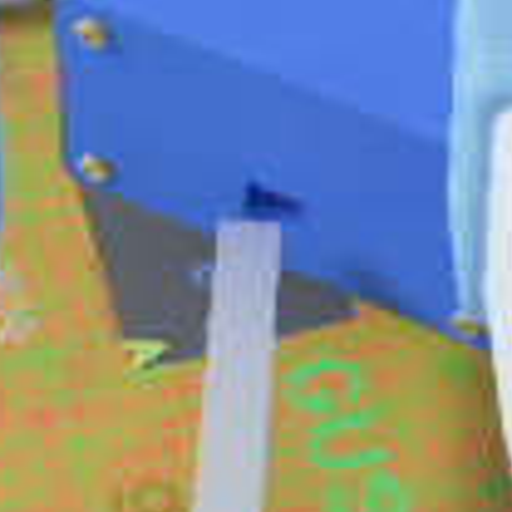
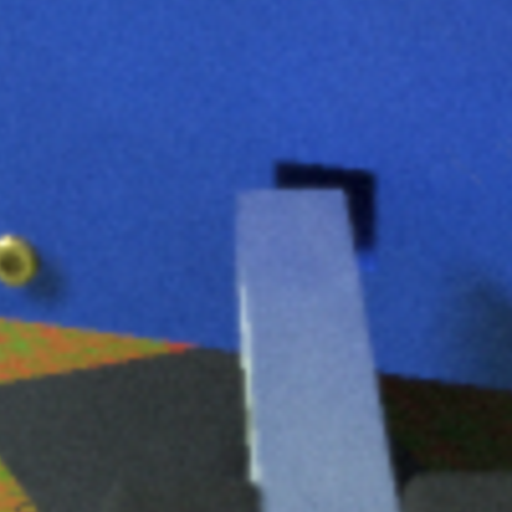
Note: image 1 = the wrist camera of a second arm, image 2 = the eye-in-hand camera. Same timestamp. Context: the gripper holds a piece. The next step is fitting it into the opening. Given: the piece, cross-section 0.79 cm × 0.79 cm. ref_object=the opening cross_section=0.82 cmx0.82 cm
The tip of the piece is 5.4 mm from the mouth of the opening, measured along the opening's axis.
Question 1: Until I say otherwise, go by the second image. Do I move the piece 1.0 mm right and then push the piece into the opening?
Not yet. Tilt the piece's rear end 21 degrees left, pivoting on its tip. Then make that move, and guide it straight in.
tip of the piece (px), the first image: (248, 238)
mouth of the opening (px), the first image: (273, 210)
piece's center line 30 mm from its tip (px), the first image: (231, 448)
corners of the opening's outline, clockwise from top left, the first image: (246, 180), (304, 204), (299, 239), (243, 215)
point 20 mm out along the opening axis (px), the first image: (206, 329)
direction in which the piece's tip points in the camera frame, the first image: [0.06, -0.81, 0.59]
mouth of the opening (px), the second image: (325, 215)
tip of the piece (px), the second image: (290, 238)
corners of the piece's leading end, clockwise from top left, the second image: (237, 191), (343, 188), (343, 285), (239, 287)
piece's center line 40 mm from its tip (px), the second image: (320, 492)
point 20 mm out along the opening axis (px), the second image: (238, 316)
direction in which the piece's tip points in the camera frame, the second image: [0.00, -0.35, 0.94]
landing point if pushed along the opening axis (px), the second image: (313, 212)
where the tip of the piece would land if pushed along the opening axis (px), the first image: (266, 206)
